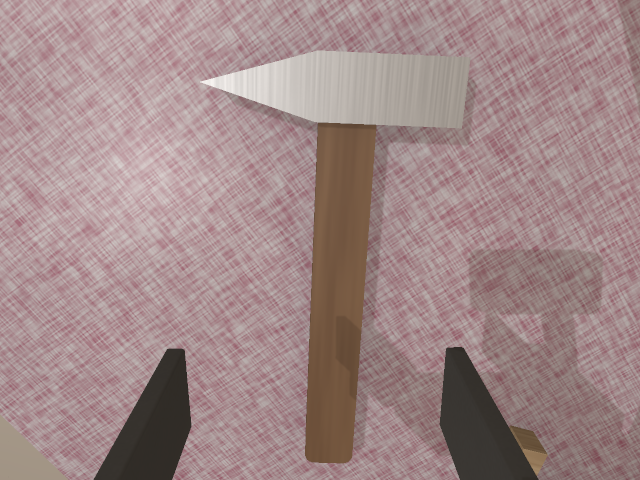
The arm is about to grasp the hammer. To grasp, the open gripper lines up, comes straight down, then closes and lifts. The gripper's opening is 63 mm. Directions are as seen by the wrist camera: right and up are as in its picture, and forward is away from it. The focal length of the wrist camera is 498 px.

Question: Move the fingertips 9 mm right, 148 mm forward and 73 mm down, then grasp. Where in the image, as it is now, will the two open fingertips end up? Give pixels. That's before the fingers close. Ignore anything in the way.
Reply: (277, 440) and (392, 439)

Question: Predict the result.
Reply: It swings in the fingers, since they grip too far from its center of mass.

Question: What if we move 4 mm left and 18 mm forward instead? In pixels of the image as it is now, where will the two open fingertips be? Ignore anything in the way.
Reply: (191, 368) and (411, 366)
